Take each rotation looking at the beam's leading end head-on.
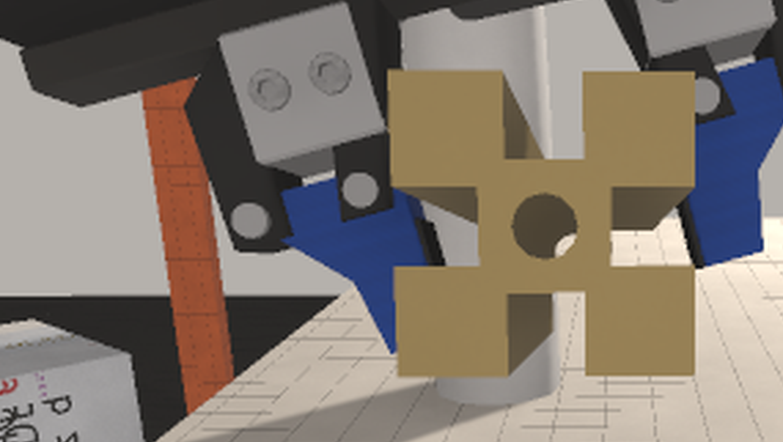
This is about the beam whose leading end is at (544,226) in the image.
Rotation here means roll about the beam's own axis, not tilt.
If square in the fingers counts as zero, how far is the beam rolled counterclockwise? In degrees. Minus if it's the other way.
-15
